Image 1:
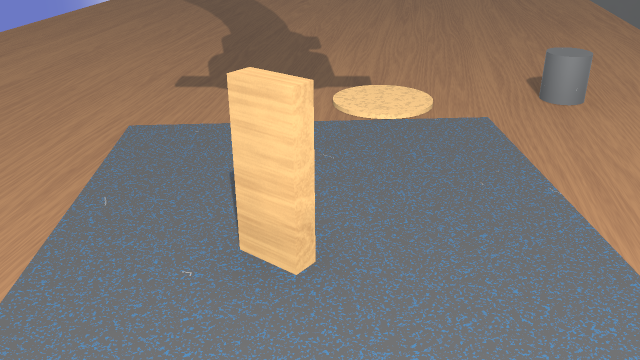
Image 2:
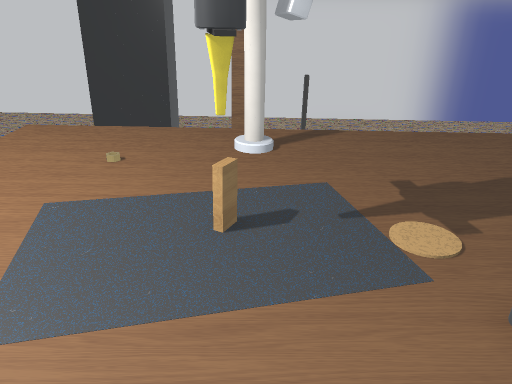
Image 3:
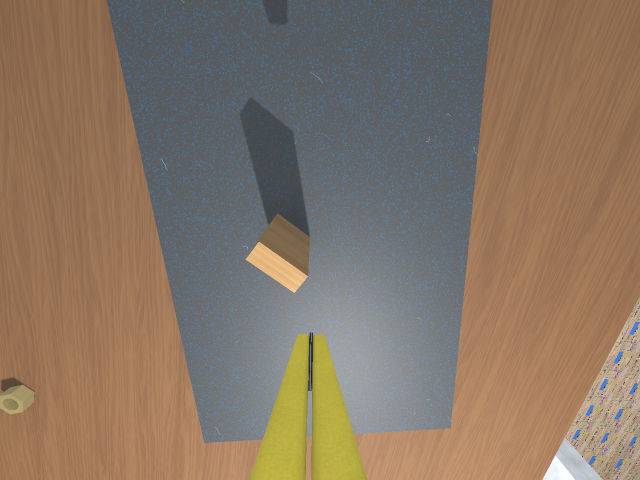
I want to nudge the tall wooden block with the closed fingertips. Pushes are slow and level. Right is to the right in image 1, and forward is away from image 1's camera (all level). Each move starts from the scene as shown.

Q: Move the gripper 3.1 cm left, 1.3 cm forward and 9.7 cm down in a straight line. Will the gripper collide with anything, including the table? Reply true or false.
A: true

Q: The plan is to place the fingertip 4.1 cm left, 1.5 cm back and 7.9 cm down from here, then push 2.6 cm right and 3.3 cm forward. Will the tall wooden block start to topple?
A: Yes.

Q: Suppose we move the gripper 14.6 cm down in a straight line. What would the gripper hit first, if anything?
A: The tall wooden block

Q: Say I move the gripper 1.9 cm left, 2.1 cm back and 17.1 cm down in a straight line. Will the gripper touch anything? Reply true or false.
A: true
